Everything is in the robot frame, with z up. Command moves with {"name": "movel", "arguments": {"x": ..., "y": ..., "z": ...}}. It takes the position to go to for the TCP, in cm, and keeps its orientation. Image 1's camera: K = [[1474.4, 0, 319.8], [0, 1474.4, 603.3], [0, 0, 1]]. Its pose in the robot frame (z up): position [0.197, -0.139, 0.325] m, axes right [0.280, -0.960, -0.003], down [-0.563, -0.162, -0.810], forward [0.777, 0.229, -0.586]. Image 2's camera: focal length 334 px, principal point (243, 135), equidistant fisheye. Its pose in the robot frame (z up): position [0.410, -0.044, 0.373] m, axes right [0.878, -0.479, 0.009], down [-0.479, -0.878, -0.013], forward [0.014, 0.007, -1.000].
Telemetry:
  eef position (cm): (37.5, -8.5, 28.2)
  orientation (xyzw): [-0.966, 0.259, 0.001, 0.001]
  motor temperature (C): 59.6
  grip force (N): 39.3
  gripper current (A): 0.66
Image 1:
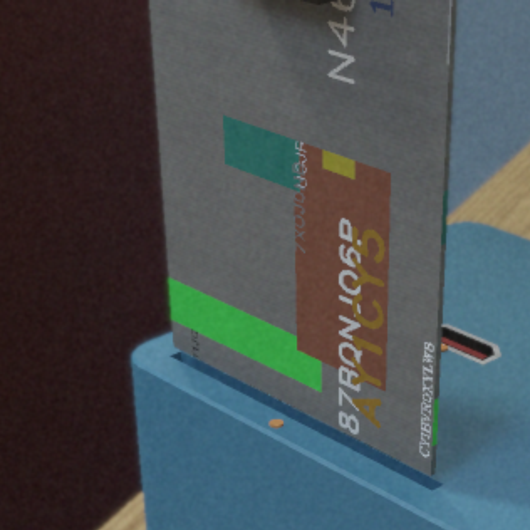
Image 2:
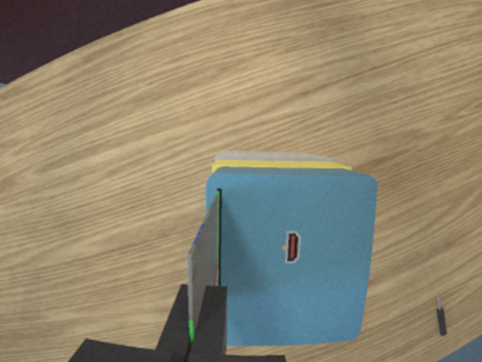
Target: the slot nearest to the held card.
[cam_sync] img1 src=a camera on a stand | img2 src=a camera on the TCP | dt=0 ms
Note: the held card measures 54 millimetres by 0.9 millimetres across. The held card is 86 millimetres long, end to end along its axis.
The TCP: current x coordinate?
37.5
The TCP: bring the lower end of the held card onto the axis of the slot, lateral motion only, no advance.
{"name": "movel", "arguments": {"x": 37.5, "y": -8.5, "z": 28.2}}
